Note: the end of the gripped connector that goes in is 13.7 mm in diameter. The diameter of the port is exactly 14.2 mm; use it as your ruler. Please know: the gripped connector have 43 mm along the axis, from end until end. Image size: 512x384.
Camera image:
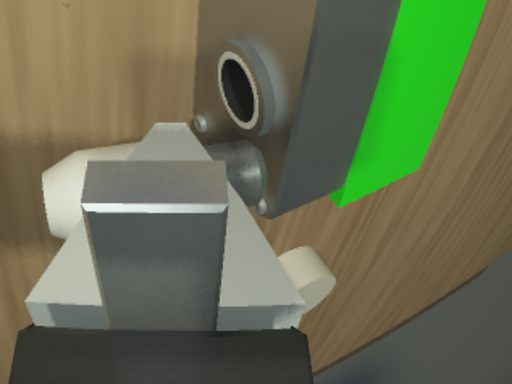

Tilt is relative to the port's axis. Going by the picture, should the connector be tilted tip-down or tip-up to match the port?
tip-up

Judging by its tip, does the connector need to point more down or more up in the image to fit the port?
up

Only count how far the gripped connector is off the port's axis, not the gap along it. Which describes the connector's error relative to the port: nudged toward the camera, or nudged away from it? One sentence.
It's nudged toward the camera.

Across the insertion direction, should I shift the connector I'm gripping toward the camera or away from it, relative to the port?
I should shift it away from the camera.

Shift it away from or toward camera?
Away

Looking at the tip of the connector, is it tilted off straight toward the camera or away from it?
Toward

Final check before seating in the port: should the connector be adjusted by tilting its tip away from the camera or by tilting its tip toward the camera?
It should be adjusted by tilting its tip 8° away from the camera.

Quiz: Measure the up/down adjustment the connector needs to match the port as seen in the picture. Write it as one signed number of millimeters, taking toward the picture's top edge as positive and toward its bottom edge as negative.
+17.5 mm

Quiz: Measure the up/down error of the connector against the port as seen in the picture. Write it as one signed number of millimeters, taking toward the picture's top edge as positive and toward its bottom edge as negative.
-17.5 mm
